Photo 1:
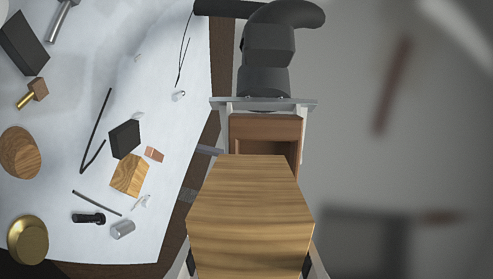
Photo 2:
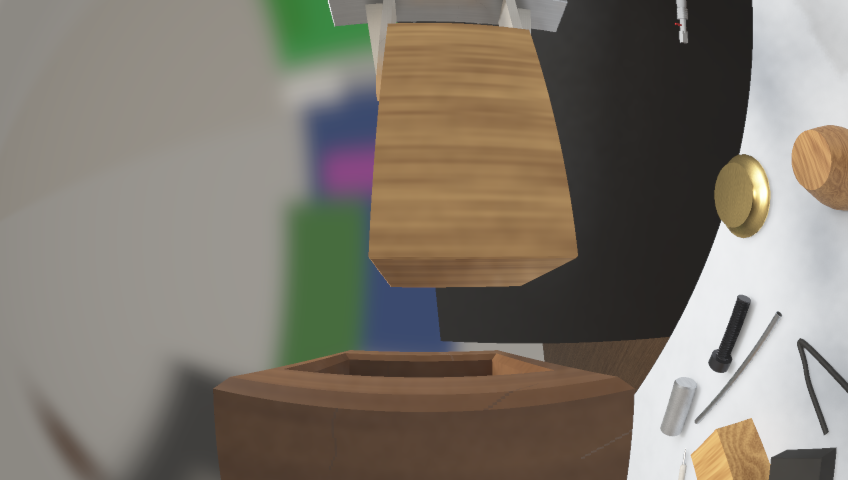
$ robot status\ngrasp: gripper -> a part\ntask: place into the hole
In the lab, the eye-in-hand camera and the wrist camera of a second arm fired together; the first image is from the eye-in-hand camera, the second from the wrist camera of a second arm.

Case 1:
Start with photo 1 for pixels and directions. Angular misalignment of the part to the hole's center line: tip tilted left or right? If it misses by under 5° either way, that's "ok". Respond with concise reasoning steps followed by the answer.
Tip at (250, 183)
50 mm back along its center line: (249, 224)
If it were straight, that would be at (249, 224)
The difference has a component of 0.0 px right
At about 1.83 px/mm, that's 0.0 / 1.83 = 0.0 mm
Its rear end leans asin(0.0 / 50) = 0° that way
Answer: ok

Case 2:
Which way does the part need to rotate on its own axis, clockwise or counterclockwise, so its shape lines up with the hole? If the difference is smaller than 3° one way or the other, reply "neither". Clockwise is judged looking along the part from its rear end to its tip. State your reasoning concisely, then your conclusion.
Across its tip, its midline runs from (220, 182) to (281, 183)
Matched to the hole, that would run from (220, 182) to (281, 183)
So it's rolled about 0°
Answer: neither

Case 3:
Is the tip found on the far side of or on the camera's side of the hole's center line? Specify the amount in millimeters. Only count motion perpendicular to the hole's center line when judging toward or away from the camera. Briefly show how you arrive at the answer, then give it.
Photo 1: tip at (250, 183), hole at (265, 168)
Photo 2: tip at (465, 276), hole at (419, 363)
Let g be the gap along the axis, d the offset away from photo 1's camera, and s the offset to the right in photo 1
s ≈ -13.3 mm
In photo 1 it looks 9.5 mm out along the axis: 0.39 g + 0.91 d + 0.09 s = 9.5
In photo 2 it looks 24.5 mm out along the axis: 0.99 g + 0.1 d - 0.01 s = 24.5
Solving: g = 24.5 mm, d = 1.3 mm
Answer: far side, 1.3 mm

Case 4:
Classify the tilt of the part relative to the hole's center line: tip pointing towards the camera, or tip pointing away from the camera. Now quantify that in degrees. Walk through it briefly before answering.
Tip at (250, 183)
50 mm back along its center line: (249, 224)
If it were straight, that would be at (249, 224)
The difference has a component of 0.0 px away from the camera
At about 1.37 px/mm, that's 0.0 / 1.37 = 0.0 mm
Its rear end leans asin(0.0 / 50) = 0° that way
Answer: 0°
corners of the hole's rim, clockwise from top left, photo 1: (237, 140), (295, 142), (290, 193), (237, 192)
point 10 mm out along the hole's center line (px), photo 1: (266, 173)
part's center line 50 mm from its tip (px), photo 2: (458, 130)
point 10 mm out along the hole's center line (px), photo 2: (419, 326)
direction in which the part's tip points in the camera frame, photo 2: [0.00, 0.96, -0.27]
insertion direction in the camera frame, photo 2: [0.00, 0.96, -0.27]
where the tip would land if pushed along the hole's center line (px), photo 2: (466, 361)
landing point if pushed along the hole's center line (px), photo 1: (251, 171)
